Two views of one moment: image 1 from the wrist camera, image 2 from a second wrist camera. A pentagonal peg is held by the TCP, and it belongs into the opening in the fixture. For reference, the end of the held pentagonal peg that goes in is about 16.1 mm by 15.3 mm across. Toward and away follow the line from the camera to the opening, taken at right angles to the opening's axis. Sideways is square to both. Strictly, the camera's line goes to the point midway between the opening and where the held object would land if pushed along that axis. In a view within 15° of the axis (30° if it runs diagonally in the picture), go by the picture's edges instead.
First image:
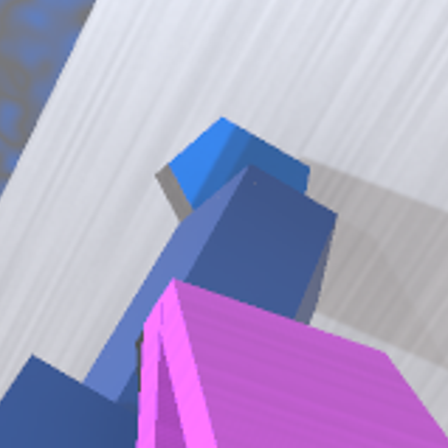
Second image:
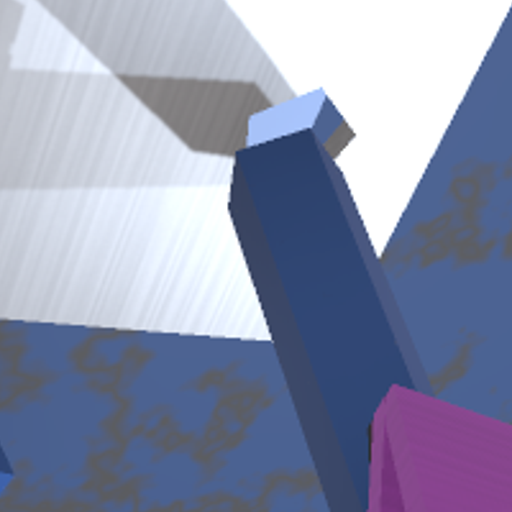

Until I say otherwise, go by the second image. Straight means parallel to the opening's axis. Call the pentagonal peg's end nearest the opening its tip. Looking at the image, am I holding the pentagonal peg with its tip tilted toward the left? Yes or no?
No

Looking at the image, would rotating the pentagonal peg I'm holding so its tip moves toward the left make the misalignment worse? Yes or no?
No

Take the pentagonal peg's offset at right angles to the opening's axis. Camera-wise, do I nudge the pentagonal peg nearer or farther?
farther

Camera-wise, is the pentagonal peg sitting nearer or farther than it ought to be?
nearer

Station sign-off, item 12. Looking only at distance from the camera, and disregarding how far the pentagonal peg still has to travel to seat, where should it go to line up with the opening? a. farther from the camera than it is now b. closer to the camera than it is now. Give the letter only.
a

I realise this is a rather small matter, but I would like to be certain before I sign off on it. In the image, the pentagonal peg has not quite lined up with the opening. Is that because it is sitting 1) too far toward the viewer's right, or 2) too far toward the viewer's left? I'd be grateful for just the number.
2

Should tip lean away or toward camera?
away

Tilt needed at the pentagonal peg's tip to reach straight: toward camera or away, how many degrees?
Away, 3.2°
